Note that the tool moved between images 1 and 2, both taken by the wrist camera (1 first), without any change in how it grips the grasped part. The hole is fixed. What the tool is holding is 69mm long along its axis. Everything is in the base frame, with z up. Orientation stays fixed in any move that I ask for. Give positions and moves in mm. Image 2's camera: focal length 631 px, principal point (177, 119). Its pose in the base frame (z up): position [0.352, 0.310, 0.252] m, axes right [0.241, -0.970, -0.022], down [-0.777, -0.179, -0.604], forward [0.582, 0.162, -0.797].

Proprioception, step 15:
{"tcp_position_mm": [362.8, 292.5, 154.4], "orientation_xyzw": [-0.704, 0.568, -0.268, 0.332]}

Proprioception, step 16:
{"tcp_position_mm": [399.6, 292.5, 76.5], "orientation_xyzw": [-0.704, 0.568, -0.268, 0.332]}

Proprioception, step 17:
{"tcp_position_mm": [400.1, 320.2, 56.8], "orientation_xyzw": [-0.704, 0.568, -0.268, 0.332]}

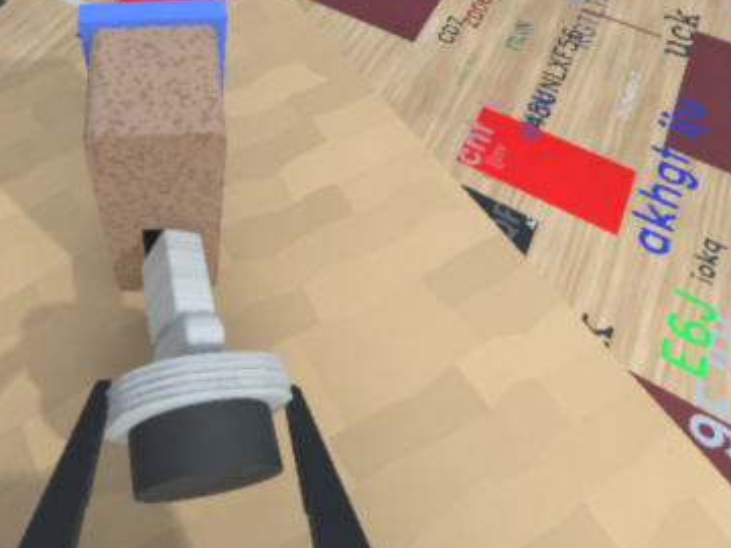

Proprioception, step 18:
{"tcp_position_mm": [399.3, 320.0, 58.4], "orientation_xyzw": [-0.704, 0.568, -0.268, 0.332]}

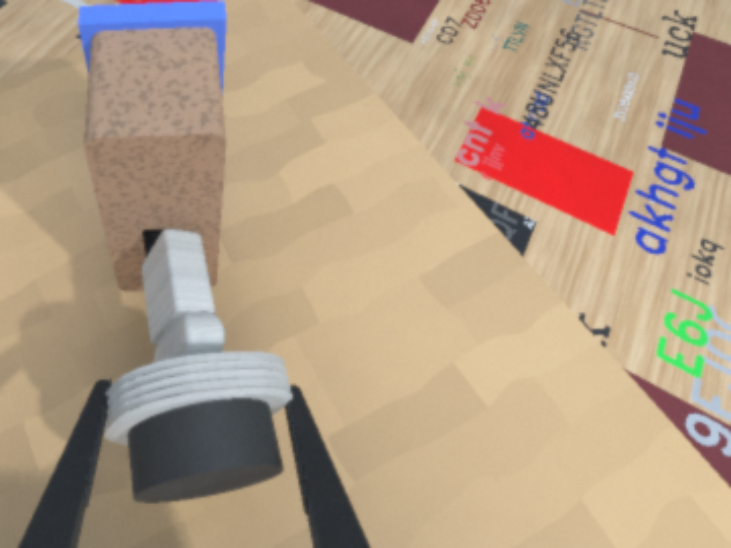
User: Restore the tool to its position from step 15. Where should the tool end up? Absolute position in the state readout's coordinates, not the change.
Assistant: [362.8, 292.5, 154.4]

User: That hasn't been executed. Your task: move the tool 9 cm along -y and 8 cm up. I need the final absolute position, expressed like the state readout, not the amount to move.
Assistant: [399.3, 230.0, 138.4]
